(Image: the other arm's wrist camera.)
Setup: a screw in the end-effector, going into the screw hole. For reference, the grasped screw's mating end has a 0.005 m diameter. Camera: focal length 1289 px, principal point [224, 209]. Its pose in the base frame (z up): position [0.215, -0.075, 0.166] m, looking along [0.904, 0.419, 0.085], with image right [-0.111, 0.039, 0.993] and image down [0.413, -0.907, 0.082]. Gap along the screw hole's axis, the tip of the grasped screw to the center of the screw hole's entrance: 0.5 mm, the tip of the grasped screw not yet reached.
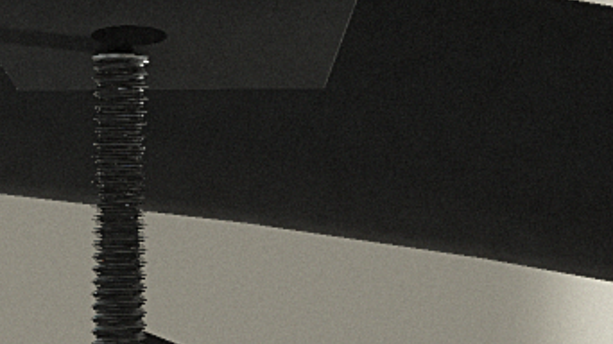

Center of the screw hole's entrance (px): [129, 35]
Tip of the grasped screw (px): [119, 54]
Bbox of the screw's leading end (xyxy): [92, 52, 147, 56]
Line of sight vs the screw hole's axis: 75 degrees
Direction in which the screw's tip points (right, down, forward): [0.01, -1.00, -0.04]
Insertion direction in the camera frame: [-0.01, -0.99, 0.14]
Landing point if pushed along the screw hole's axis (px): [119, 48]
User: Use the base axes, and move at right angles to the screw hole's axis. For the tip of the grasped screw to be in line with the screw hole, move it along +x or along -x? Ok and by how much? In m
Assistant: 0.004 m -x
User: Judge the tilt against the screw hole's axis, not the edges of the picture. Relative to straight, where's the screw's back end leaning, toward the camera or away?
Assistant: It's leaning away from the camera.
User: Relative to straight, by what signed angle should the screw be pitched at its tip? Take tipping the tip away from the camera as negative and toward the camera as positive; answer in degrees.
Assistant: -10°
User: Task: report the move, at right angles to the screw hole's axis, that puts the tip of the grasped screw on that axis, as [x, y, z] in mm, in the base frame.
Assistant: [-3.9, -1.1, 0.7]
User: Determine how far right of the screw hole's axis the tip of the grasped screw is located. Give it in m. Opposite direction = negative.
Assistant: -0.001
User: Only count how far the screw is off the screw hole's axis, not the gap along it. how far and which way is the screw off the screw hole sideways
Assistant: 1 mm left
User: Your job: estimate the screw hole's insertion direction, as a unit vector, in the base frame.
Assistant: [-0.29, 0.96, -0.08]
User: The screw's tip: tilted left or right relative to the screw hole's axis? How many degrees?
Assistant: 0 degrees
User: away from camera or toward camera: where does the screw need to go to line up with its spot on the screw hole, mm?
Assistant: toward camera, 4 mm
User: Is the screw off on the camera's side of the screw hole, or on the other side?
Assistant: the other side
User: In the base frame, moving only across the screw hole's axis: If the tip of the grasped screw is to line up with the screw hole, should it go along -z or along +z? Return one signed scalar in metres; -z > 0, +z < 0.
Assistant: -0.001
